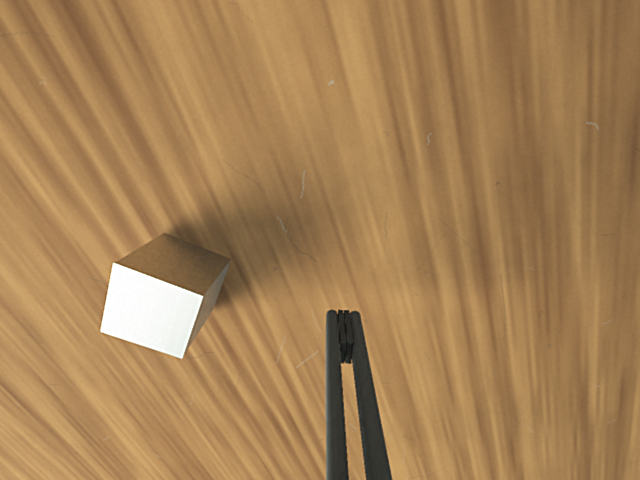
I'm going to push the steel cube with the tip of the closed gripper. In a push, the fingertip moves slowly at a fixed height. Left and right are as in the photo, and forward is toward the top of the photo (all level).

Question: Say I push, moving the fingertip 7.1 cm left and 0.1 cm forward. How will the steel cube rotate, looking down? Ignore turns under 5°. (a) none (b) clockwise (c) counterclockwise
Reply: b

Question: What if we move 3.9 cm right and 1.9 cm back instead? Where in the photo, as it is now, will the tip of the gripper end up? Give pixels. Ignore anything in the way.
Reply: (436, 358)
